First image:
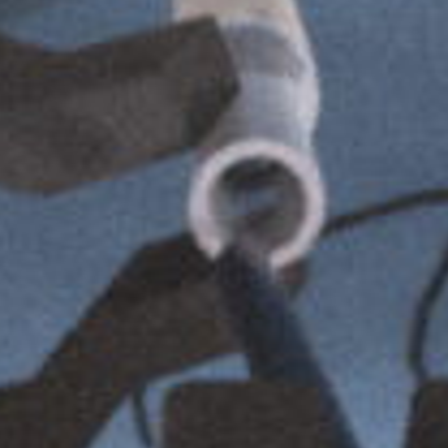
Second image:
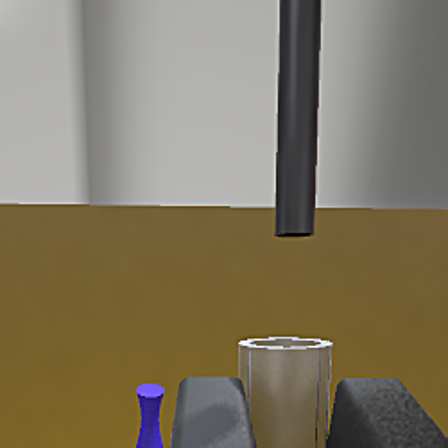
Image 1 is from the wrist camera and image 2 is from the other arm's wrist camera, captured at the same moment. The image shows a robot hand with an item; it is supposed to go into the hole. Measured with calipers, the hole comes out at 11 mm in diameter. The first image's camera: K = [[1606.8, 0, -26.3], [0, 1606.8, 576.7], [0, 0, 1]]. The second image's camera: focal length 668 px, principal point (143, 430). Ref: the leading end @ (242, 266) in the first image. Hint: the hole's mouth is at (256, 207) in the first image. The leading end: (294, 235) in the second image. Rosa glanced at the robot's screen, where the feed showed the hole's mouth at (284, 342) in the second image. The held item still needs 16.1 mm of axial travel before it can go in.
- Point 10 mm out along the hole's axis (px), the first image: (259, 235)
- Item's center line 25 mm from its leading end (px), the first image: (277, 351)
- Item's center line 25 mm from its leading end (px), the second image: (299, 52)
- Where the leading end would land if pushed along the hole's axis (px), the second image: (290, 344)
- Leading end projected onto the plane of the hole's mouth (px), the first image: (238, 219)
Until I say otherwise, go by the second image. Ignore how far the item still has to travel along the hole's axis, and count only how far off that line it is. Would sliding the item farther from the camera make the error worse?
No
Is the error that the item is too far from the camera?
No
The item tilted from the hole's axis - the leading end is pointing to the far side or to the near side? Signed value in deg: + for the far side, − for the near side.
-5.3
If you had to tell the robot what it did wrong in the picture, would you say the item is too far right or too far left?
I'd say it's too far right.
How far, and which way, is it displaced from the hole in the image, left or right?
0.9 mm right
